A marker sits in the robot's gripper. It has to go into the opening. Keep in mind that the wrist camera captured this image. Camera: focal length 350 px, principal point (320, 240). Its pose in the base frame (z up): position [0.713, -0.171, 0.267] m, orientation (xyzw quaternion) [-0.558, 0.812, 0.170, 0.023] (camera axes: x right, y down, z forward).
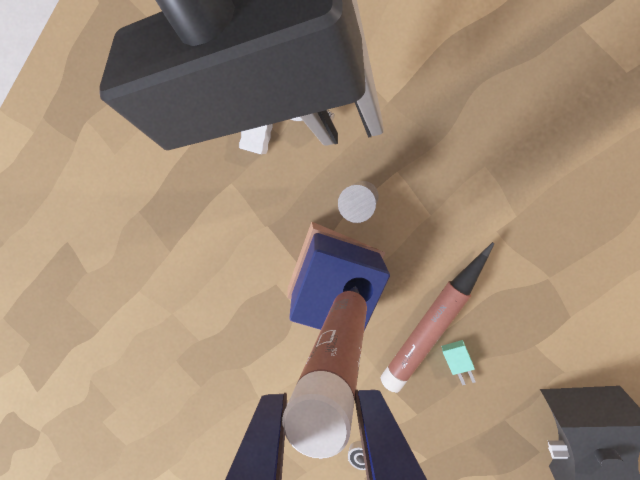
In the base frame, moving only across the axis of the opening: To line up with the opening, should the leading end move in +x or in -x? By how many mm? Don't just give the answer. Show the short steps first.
Move right ≈ 1.3 mm, along [-0.12, -0.97, -0.22]
Move away from the camera ≈ 9.2 mm, along [-0.98, 0.16, -0.15]
x: 1.3 × -0.12 + 9.2 × -0.98 = -9.2 mm
Answer: -x, 9.2 mm
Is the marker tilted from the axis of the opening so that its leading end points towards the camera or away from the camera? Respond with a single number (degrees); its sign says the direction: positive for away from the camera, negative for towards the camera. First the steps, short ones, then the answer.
Leading end at (355, 287)
50 mm back along its center line: (348, 313)
If it were straight, that would be at (366, 332)
The difference has a component of 21.1 px towards the camera
At about 1.63 px/mm, that's 21.1 / 1.63 = 12.9 mm
Its rear end leans asin(12.9 / 50) = 15° that way, so its leading end points away from the camera
Answer: 15
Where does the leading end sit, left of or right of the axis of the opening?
Left
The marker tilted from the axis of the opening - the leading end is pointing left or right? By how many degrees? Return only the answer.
Right, 8°
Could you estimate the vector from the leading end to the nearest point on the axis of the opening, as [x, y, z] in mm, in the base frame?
[-9.1, 0.2, -1.7]
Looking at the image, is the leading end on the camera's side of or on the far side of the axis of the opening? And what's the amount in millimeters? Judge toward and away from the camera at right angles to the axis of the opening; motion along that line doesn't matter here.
Camera's side, 9.2 mm
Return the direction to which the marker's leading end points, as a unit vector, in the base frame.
[-0.10, 0.10, -0.99]
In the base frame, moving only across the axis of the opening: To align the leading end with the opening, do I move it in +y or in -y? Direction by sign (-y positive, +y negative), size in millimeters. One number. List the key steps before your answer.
Move right ≈ 1.3 mm, along [-0.12, -0.97, -0.22]
Move away from the camera ≈ 9.2 mm, along [-0.98, 0.16, -0.15]
y: 1.3 × -0.97 + 9.2 × 0.16 = 0.2 mm
Answer: -0.2
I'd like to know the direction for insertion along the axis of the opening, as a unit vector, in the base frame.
[0.18, 0.20, -0.96]
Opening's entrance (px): (358, 291)
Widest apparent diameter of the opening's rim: 30 px
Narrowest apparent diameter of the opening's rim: 27 px
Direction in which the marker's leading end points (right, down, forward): [0.17, -0.13, 0.98]
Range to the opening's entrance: 24.9 cm
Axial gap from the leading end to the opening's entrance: 11.5 mm
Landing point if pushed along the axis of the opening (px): (353, 280)
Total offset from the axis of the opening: 9.3 mm
